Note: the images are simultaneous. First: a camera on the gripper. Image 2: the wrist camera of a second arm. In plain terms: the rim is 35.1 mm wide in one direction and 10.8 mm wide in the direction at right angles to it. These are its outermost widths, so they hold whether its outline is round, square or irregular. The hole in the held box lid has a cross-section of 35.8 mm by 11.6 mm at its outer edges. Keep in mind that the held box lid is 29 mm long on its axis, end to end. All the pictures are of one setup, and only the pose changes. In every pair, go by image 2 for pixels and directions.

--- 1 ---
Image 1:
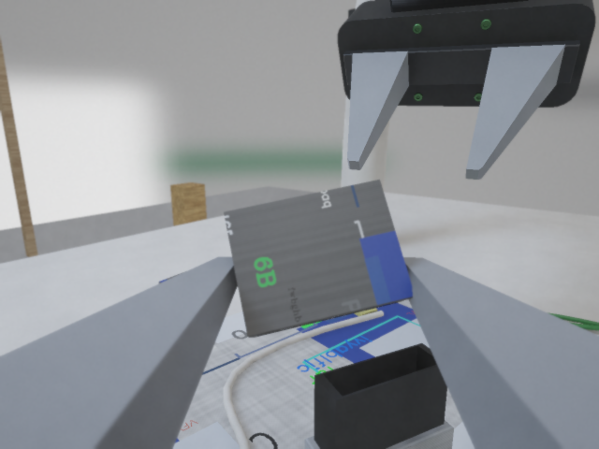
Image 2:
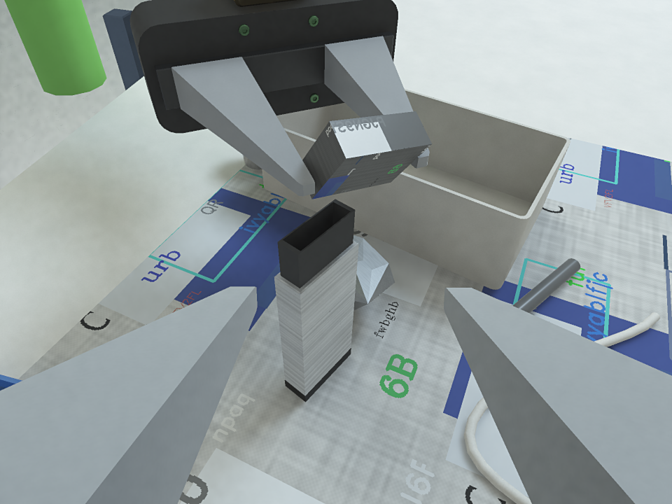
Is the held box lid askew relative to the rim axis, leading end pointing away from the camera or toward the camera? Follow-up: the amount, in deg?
Away, 21°
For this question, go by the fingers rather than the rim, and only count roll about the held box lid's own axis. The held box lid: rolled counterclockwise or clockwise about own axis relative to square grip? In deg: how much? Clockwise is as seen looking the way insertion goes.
Counterclockwise, 3°
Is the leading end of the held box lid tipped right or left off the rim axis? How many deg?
Left, 24°
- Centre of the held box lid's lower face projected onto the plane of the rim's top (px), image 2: x=344, y=208
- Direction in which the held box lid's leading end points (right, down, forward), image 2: [-0.42, 0.36, 0.83]

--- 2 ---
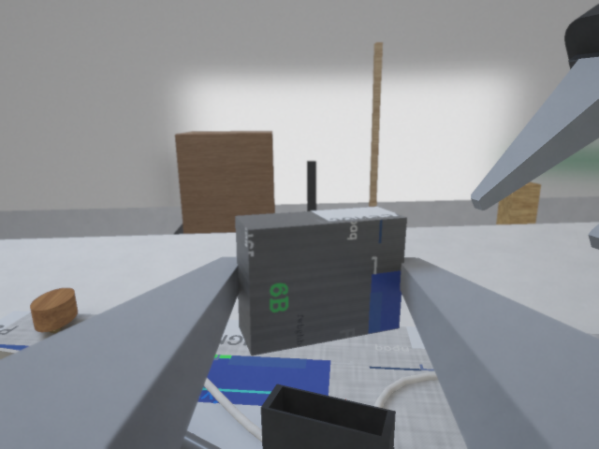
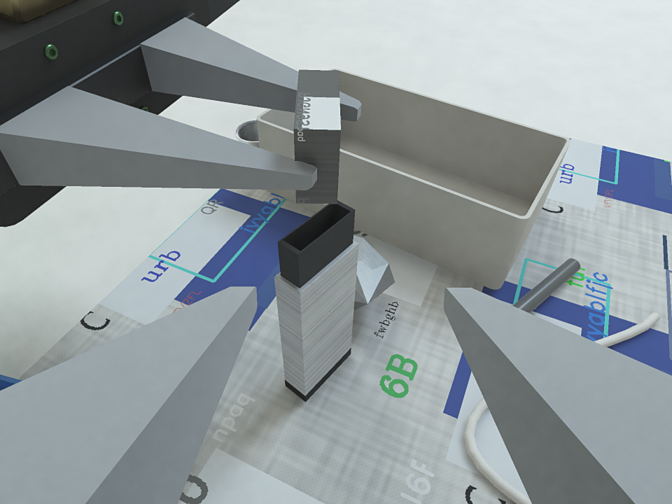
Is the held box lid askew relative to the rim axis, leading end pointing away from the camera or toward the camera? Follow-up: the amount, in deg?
Away, 1°
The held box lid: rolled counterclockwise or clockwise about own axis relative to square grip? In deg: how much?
Counterclockwise, 21°
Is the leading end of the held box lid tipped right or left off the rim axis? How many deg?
Left, 1°
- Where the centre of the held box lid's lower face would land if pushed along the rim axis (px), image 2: x=317, y=221
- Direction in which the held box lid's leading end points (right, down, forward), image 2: [-0.04, 0.69, 0.72]

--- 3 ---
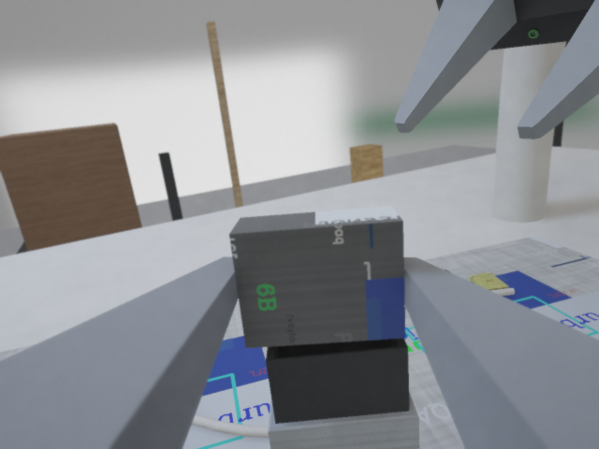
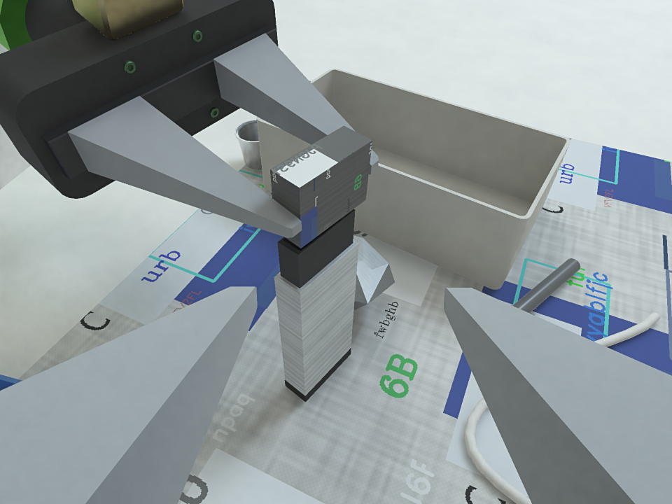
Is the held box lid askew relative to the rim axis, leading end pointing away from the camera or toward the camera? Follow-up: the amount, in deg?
Away, 2°
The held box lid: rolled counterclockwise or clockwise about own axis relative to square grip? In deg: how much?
0°
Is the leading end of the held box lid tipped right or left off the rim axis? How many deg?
Left, 1°
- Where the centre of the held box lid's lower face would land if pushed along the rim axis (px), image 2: x=322, y=222
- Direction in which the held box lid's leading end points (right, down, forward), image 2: [-0.04, 0.68, 0.73]
